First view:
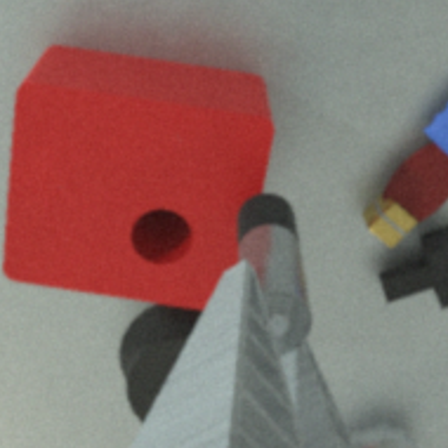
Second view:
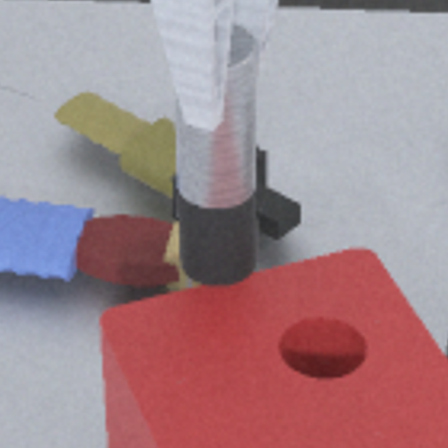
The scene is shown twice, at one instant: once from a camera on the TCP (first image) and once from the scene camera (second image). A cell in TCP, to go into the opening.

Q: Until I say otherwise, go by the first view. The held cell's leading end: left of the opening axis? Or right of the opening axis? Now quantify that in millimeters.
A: 26.0 mm right
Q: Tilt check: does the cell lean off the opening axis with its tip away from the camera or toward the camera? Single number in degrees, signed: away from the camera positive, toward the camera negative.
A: 1
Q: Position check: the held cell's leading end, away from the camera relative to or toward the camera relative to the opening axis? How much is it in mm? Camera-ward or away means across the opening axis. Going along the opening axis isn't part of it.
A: 6.4 mm toward
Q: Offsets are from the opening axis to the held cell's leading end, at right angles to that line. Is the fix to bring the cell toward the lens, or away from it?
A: Away from the lens, 6.4 mm.
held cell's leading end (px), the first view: (266, 219)
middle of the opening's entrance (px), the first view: (161, 237)
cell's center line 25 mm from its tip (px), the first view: (270, 265)
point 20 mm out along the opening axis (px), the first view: (157, 275)
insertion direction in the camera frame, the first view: [0.02, -0.37, 0.93]
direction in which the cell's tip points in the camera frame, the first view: [0.04, -0.35, 0.94]
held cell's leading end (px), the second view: (218, 262)
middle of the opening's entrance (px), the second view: (322, 347)
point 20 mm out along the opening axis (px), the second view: (325, 262)
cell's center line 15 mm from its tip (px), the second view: (217, 200)
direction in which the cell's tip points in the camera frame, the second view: [0.06, 0.82, 0.57]
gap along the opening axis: 3.1 mm
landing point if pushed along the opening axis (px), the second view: (218, 274)
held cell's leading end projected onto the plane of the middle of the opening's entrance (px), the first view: (265, 213)
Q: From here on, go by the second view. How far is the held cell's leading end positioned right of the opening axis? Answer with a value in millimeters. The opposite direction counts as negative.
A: -19.0
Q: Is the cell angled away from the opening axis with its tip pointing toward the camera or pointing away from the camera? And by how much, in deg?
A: 1 degree away
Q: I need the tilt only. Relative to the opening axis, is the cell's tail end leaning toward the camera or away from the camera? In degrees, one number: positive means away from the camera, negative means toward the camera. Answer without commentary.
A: -1
